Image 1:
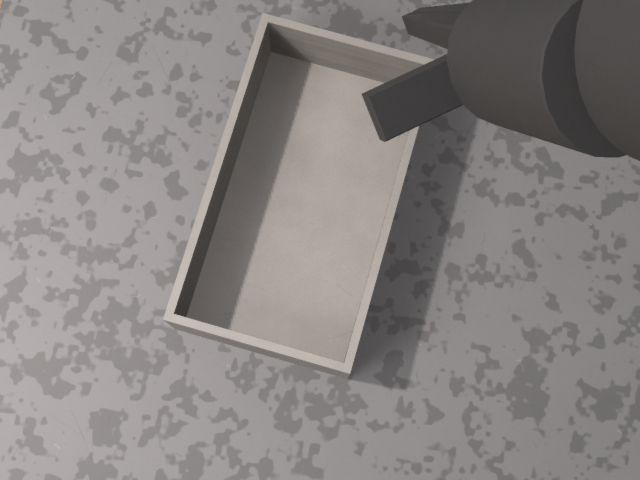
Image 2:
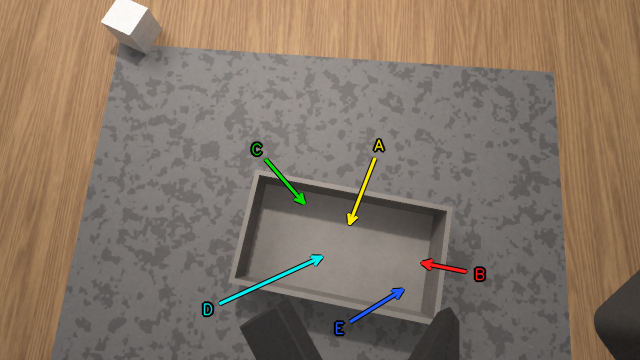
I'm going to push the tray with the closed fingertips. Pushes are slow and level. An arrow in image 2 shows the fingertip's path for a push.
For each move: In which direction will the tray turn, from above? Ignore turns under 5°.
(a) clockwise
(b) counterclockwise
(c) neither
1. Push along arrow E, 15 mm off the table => b
